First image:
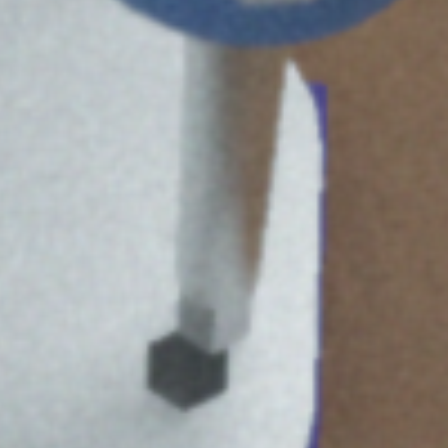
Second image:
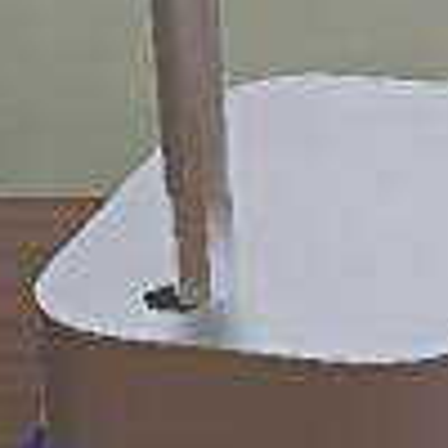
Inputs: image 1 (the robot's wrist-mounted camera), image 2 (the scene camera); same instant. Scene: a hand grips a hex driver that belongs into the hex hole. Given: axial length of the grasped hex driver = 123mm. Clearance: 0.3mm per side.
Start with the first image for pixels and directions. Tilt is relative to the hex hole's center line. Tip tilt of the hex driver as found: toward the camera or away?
As found, the tip is tilted 2° away from the camera.
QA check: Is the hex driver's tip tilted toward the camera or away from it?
The tip is tilted 2° away from the camera.
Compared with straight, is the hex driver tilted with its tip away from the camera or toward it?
It's tilted with its tip away from the camera.
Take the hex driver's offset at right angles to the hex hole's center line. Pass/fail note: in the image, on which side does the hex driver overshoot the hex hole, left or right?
Right
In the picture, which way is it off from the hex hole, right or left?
right
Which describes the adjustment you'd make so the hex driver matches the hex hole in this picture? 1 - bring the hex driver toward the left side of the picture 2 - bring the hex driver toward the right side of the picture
1
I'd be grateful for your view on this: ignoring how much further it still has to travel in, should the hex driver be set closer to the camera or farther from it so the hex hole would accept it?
closer
